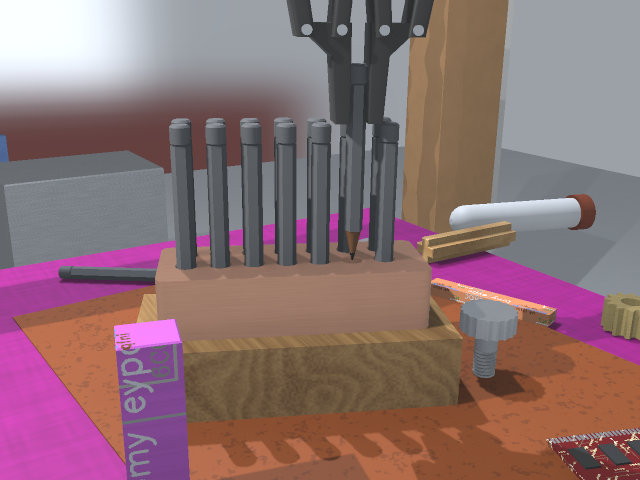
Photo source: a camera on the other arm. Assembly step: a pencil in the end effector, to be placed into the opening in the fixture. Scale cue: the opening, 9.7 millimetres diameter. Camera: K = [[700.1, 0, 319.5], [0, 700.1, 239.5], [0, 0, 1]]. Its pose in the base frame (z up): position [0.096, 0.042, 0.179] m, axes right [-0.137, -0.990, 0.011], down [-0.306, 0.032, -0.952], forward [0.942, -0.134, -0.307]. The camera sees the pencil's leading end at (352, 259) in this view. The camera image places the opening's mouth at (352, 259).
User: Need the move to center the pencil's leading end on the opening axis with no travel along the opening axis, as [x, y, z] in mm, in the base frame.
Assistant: [0.2, 0.0, 0.0]
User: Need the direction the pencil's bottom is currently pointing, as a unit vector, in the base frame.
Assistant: [0.00, 0.00, -1.00]
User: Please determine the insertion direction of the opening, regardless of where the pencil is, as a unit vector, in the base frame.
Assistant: [0.00, 0.00, -1.00]
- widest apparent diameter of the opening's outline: 20 px
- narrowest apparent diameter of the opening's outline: 7 px
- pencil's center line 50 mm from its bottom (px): (355, 158)
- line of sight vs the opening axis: 71°
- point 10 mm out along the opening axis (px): (352, 240)
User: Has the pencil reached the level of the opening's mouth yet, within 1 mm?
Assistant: yes
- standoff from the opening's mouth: 0.2 mm
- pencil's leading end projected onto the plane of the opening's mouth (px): (352, 259)
